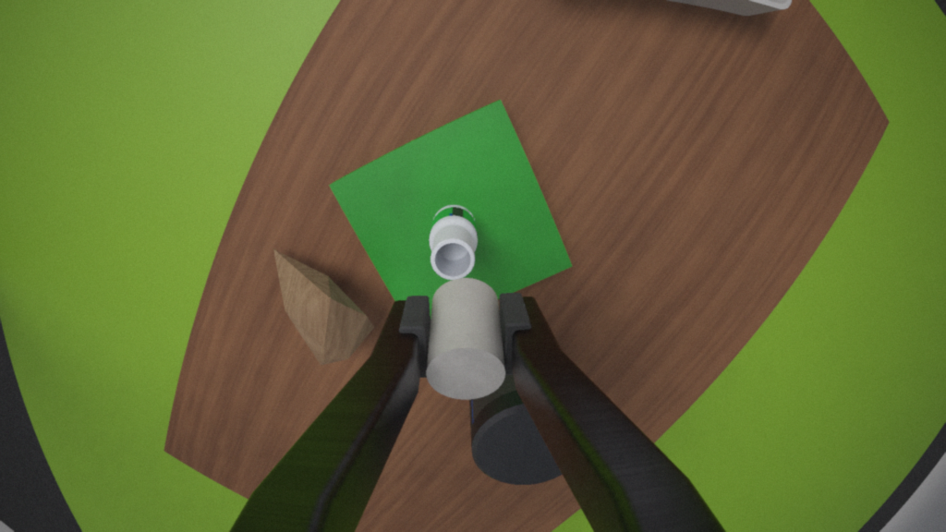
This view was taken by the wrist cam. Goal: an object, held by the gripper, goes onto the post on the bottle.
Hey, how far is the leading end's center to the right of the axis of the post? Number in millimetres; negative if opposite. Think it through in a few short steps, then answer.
Leading end at (465, 304), post at (452, 260)
Gap along the axis ≈ 32.0 mm
Pushed straight on, it lands at (463, 263)
Its miss has a component of 11.1 px to the right
Scale that way ≈ 2.85 px/mm
Offset = 11.1 / 2.85 = 3.9 mm
Answer: 3.9
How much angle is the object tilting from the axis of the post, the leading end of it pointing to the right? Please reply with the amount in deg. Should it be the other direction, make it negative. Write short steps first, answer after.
Leading end at (465, 304)
20 mm back along its center line: (465, 354)
If it were straight, that would be at (466, 340)
The difference has a component of 0.8 px to the left
At about 4.06 px/mm, that's 0.8 / 4.06 = 0.2 mm
Its tail end leans asin(0.2 / 20) = 1° that way, so its leading end points to the right
Answer: 1
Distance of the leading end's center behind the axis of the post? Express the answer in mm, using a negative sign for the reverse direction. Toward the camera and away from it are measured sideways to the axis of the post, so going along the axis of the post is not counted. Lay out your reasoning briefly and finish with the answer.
Leading end at (465, 304), post at (452, 260)
Gap along the axis ≈ 32.0 mm
Pushed straight on, it lands at (463, 263)
Its miss has a component of 3.2 px away from the viewer
Scale that way ≈ 2.66 px/mm
Offset = 3.2 / 2.66 = 1.2 mm
Answer: 1.2
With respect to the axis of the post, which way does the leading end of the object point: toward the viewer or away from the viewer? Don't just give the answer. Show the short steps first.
If it were straight, the object would be seen about 27° from end-on
It's seen about 39° from end-on
Its tail end leans 39 - 27 = 12° away from the viewer, so its leading end points toward the viewer
Answer: toward
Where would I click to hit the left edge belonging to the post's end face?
(430, 260)
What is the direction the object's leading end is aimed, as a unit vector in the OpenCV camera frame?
[-0.02, -0.57, 0.82]
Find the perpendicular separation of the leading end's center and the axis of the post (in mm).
4.1 mm
